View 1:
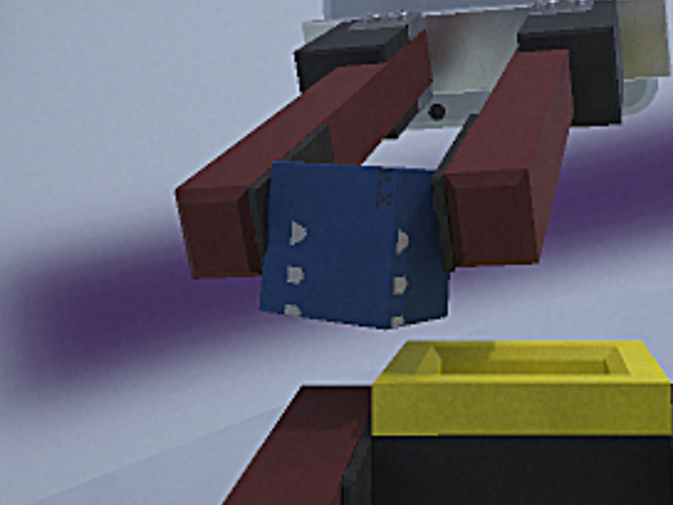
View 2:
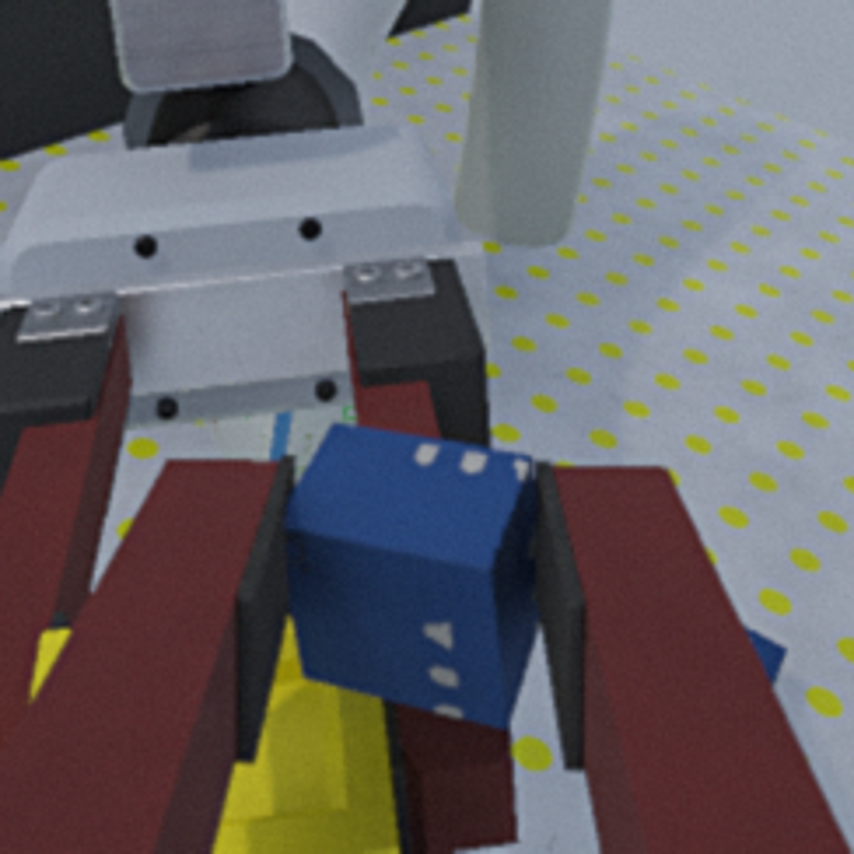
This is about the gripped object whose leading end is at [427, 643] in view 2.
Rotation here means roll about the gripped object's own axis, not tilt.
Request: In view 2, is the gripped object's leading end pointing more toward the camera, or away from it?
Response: Away

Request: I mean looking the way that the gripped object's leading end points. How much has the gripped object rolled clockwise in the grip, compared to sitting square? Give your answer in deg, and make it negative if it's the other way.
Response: 19
